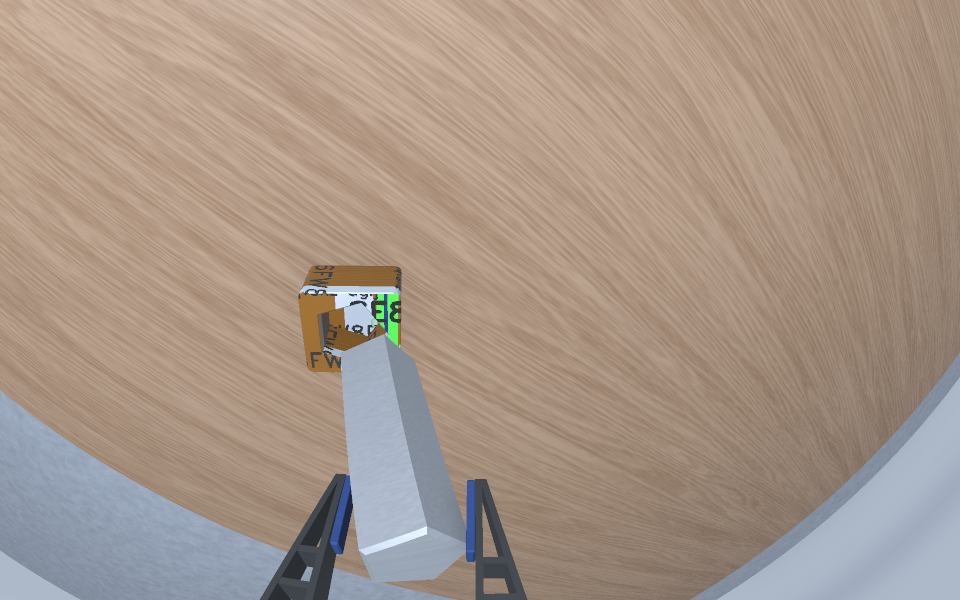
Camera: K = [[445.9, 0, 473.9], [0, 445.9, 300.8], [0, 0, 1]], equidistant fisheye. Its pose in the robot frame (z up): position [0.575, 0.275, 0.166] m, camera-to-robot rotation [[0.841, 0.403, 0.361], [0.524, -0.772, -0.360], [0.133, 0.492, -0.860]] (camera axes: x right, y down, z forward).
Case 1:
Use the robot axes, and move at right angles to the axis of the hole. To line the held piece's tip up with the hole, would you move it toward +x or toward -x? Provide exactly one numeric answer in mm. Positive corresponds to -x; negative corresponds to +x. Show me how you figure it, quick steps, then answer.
Move to the right ≈ -10.7 mm, along [0.95, 0.31, 0.00]
Move further from the camera ≈ -3.0 mm, along [0.31, -0.95, 0.00]
x: -10.7 × 0.95 + -3.0 × 0.31 = -11.1 mm
So: 11.1

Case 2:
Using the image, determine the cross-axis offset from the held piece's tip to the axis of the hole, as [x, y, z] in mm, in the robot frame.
[-11.1, -0.5, 0.0]

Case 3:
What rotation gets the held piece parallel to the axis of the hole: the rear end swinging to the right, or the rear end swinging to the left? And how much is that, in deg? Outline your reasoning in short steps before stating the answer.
Leading end at x=375, y=365
50 mm back along its center line: x=394, y=470
If it were straight, that would be at x=369, y=472
The difference has a component of 24.8 px to the right
At about 3.55 px/mm, that's 24.8 / 3.55 = 7.0 mm
Its rear end leans asin(7.0 / 50) = 8° that way, so its leading end points to the left
So: 8 degrees left

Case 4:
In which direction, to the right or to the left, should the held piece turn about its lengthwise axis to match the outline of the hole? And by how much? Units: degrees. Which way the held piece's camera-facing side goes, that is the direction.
5 degrees right

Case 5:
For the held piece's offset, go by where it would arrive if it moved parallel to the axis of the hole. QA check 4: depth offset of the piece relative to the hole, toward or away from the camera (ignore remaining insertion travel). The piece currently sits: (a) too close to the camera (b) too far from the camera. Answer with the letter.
b

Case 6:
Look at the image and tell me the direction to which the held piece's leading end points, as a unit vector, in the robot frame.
[-0.12, -0.07, -0.99]

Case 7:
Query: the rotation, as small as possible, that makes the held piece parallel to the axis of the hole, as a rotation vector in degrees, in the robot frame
[4, -7, 0]

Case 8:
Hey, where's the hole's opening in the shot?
x=351, y=335

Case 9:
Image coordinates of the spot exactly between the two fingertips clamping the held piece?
x=410, y=484

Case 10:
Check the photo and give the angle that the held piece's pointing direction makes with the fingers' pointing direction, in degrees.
16

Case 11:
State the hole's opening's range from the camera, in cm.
17.3 cm

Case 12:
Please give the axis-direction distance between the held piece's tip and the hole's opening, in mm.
12.5

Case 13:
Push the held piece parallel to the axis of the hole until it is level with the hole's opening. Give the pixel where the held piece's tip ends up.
x=377, y=345

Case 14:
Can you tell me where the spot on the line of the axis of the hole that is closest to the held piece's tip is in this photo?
x=347, y=354
